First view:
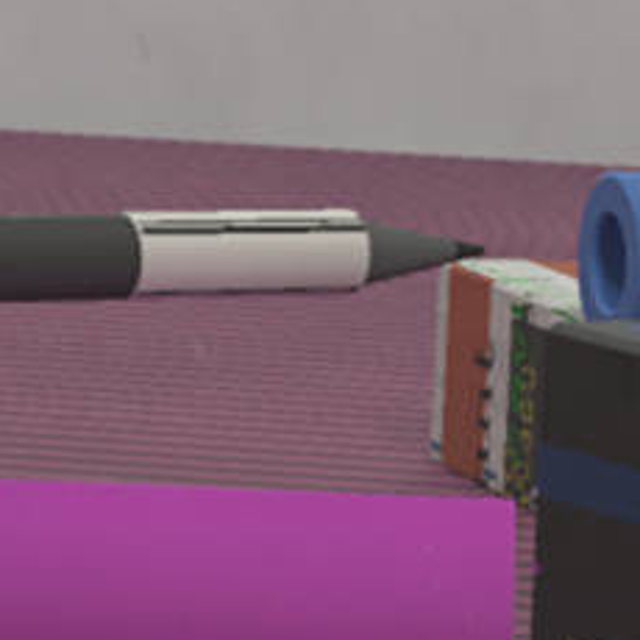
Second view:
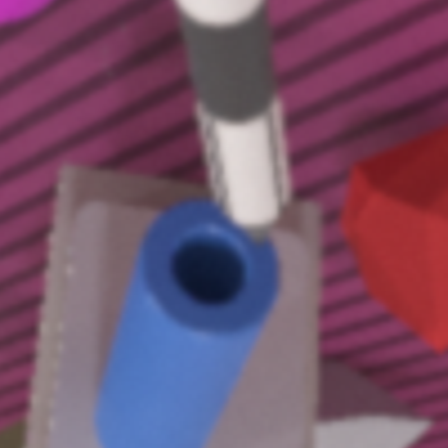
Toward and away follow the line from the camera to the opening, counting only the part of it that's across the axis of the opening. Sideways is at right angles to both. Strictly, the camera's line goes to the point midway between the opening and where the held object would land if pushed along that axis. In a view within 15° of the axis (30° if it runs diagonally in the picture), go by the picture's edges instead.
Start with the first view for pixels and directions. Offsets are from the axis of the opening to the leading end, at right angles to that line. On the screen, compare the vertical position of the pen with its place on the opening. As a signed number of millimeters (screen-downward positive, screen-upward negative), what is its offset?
-1.0 mm

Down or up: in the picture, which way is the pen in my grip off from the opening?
up

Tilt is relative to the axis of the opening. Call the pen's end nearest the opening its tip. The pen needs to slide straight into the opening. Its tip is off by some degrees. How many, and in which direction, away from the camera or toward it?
12 degrees, away from the camera.

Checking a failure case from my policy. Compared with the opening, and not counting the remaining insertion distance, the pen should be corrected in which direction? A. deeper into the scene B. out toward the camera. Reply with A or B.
B

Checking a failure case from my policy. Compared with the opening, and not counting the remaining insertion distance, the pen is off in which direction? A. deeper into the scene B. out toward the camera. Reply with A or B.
A

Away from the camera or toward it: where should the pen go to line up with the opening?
Toward it
